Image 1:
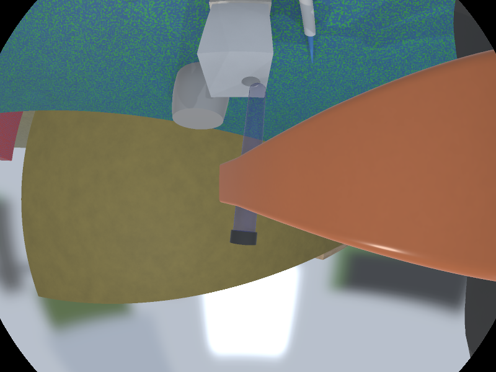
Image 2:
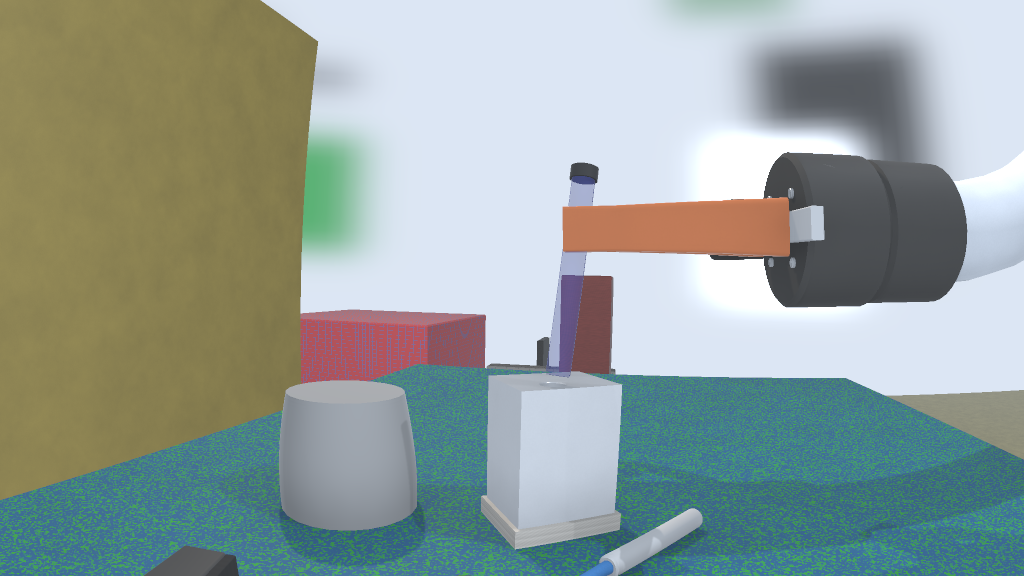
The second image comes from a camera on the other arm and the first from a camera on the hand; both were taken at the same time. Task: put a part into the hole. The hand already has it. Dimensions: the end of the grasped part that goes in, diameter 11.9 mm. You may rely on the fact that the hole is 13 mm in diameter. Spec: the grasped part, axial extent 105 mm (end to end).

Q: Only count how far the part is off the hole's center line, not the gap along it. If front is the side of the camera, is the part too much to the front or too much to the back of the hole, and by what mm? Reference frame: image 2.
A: Too much to the front, 4.8 mm.
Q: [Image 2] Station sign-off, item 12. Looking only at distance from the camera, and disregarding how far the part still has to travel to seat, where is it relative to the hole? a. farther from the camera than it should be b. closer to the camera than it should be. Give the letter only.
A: b
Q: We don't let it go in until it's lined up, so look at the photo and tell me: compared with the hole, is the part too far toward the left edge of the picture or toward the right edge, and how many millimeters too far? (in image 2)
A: Toward the right edge, 2.1 mm
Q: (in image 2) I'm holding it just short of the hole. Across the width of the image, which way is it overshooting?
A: To the right.
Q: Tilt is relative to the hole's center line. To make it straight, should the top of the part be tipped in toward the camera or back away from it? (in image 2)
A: It should be tipped 8.2 degrees in toward the camera.
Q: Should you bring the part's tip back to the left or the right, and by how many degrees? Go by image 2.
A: The right, 6.5°
